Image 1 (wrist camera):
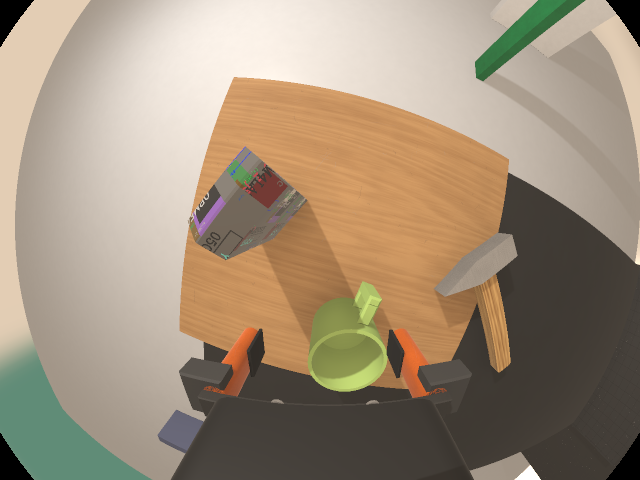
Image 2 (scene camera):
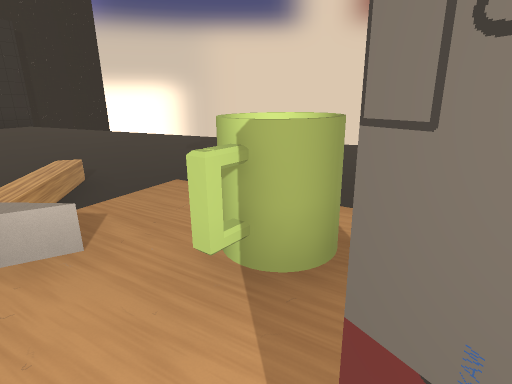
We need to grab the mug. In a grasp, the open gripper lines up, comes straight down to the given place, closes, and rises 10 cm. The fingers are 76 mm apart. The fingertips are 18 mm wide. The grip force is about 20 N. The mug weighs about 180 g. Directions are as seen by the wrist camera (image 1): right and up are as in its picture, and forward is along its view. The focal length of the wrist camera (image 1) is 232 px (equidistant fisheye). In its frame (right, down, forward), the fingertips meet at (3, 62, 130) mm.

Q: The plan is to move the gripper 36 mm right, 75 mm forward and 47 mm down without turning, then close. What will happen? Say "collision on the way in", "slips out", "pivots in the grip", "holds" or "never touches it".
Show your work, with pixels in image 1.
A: Open fingertips: (321, 353) and (397, 350)
Their height above the table: 59 mm
Way in: a finger hits the mug at (313, 370).
Answer: collision on the way in

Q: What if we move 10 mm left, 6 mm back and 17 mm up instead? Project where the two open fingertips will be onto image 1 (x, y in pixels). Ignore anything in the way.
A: (242, 317) and (375, 320)

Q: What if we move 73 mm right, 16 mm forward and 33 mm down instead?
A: (372, 371) and (462, 358)

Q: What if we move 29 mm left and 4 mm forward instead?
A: (222, 334) and (339, 341)

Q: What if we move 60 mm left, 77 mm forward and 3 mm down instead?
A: (224, 306) and (300, 311)
